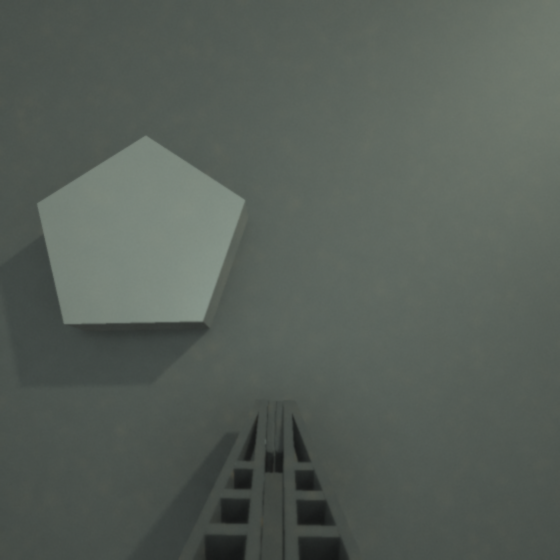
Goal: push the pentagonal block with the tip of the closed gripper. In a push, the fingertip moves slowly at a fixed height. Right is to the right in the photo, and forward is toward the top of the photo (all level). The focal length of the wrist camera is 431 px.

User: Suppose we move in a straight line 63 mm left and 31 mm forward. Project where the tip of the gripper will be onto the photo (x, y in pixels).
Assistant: (60, 299)

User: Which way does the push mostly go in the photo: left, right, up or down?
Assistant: left

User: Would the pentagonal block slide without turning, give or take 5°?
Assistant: No
